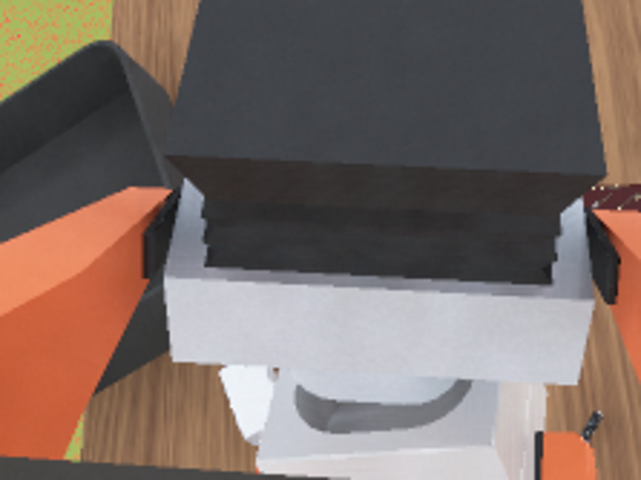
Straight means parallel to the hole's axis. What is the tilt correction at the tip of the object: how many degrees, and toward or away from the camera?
8° toward the camera
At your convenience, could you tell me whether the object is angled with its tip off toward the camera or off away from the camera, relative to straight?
Away
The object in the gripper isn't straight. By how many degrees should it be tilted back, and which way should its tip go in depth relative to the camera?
8°, tip toward the camera
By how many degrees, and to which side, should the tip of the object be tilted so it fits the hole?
19° to the right
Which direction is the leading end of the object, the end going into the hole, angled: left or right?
left
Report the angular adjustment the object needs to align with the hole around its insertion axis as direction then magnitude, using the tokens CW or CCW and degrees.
CW 7
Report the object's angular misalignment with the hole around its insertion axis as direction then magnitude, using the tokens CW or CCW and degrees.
CCW 7
